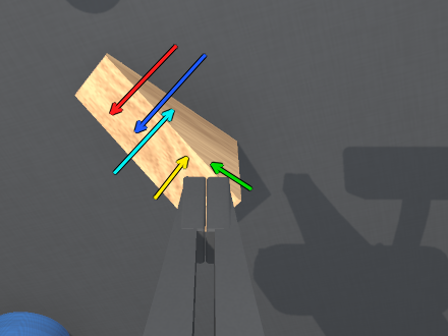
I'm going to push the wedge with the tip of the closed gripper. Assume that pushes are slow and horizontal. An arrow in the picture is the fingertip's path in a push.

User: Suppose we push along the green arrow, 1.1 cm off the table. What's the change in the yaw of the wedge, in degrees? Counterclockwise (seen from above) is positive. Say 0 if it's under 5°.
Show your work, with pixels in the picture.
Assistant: The push goes from (250, 188) to (212, 164).
In the picture, it goes mostly left.
The center of mass is at (175, 147). Projected to the push's height, it's at (176, 141).
The push's line passes through the center of mass.
Pushing left, through the center of mass, slides it with almost no turn.
Answer: 0
